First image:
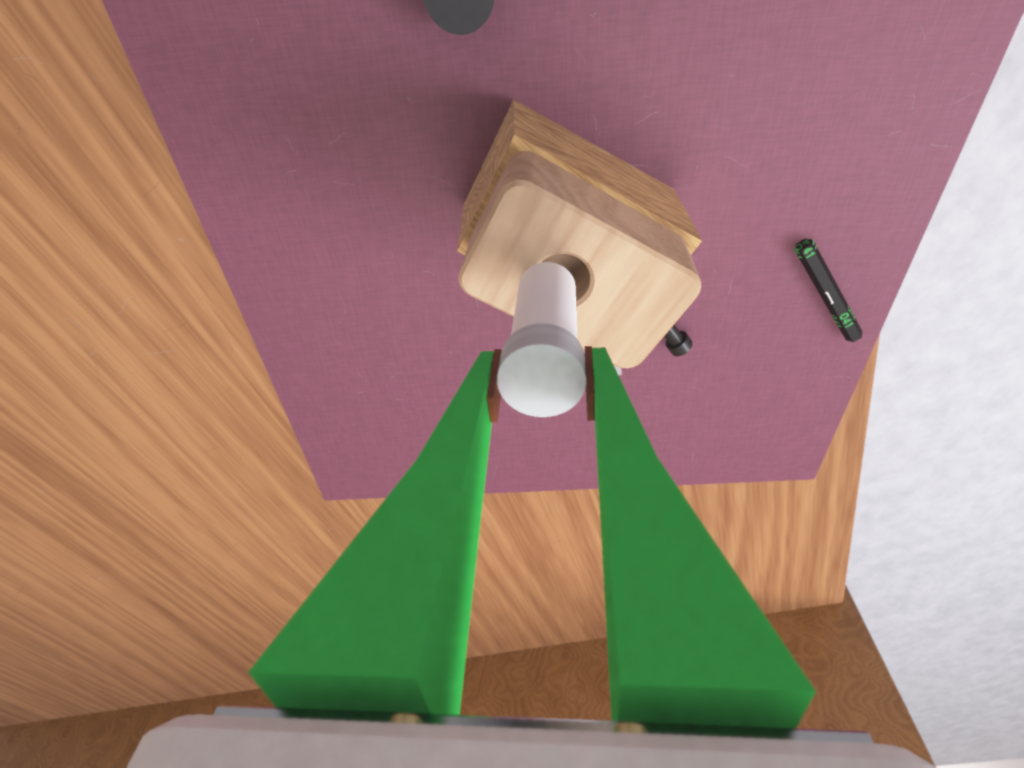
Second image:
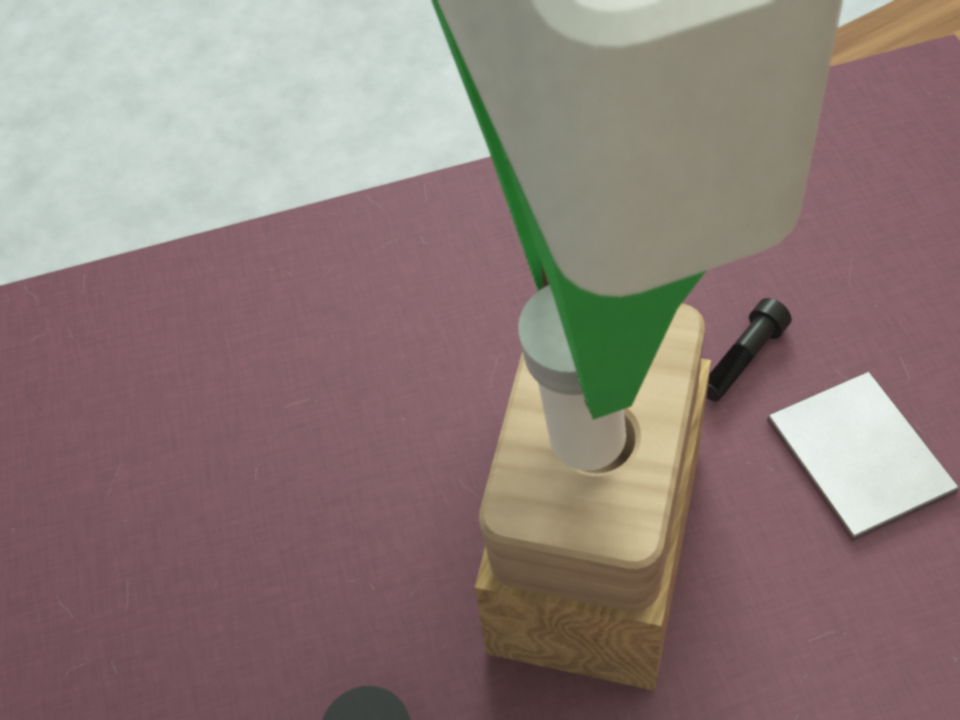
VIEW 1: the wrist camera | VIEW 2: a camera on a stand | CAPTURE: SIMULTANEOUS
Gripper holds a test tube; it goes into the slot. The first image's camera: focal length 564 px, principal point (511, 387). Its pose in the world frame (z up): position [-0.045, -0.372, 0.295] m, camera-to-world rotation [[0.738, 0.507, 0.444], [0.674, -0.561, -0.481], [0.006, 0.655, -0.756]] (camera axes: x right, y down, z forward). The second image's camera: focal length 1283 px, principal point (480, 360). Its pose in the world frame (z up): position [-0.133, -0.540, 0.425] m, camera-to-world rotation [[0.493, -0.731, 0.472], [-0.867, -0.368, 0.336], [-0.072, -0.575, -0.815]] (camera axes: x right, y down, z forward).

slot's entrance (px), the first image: (562, 281)
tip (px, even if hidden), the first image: (546, 287)
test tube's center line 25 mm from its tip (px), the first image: (545, 318)
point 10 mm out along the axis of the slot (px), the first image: (562, 293)
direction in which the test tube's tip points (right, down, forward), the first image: [0.08, -0.59, 0.81]
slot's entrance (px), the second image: (596, 435)
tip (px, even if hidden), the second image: (587, 437)
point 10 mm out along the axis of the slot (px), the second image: (596, 420)
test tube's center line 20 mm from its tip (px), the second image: (583, 406)
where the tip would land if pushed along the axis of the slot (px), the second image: (588, 456)
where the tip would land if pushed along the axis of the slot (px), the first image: (547, 272)
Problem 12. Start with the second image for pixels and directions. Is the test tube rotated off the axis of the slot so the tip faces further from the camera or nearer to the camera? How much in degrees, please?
1 deg further
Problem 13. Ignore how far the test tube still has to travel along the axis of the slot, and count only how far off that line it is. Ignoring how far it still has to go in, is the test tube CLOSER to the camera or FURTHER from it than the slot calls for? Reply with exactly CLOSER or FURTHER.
CLOSER
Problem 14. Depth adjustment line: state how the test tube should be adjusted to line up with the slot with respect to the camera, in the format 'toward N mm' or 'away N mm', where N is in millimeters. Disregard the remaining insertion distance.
away 7.1 mm
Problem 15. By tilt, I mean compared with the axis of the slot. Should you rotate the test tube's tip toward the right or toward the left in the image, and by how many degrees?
Toward the left, 2°
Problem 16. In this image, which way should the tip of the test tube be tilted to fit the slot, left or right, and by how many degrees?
Left, 2 degrees
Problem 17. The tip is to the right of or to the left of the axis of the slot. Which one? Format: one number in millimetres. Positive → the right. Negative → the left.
-2.7
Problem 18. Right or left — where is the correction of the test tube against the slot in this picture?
Right
